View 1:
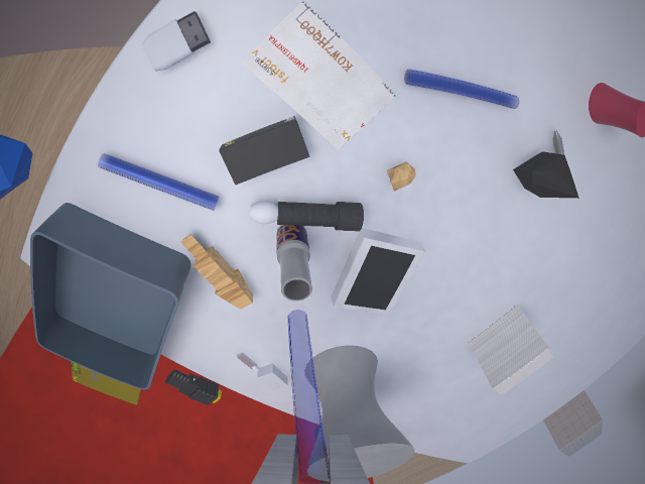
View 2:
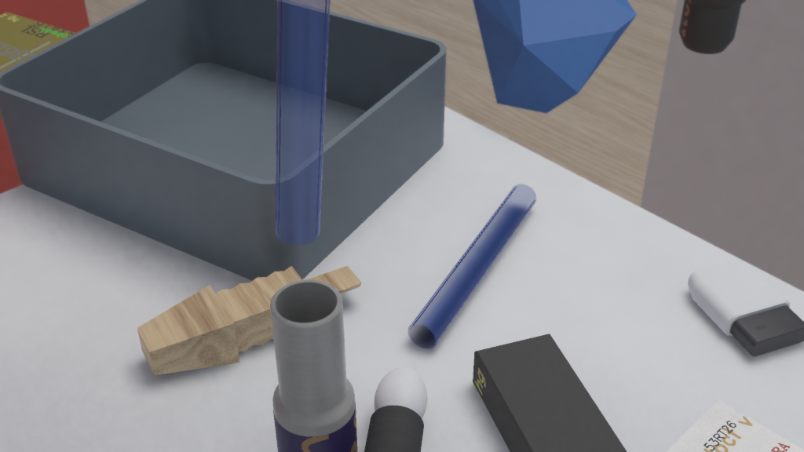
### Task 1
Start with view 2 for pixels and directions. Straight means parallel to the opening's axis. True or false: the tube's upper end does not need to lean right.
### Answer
true
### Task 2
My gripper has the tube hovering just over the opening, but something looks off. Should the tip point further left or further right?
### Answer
Further right.
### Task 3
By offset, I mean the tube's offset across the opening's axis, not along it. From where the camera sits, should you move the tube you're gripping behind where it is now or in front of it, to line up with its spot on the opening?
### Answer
In front
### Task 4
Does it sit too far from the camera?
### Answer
Yes.
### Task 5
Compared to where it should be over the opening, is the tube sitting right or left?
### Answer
left
